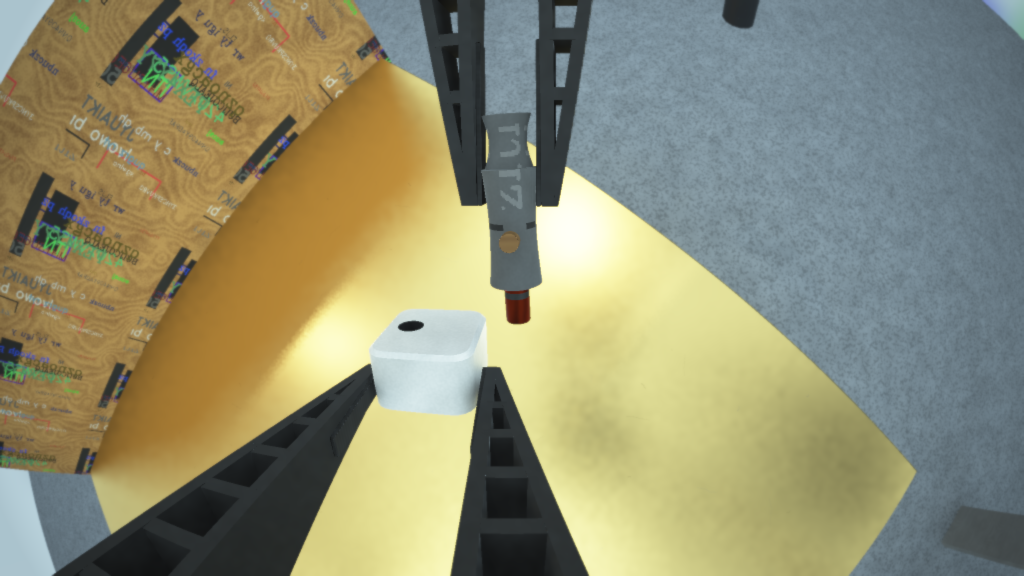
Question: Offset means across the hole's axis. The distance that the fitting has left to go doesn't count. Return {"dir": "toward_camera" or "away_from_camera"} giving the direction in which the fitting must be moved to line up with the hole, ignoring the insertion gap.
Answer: {"dir": "away_from_camera"}

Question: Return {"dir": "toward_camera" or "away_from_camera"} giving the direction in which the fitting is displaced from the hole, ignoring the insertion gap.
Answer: {"dir": "toward_camera"}

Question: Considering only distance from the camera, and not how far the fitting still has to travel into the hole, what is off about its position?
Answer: It is too close to the camera

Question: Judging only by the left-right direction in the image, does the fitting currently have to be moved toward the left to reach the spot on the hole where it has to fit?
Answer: Yes

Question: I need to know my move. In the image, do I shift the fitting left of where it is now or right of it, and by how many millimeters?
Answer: Left of it, 32.4 mm

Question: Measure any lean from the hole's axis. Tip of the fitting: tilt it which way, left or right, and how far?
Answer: 3° to the left
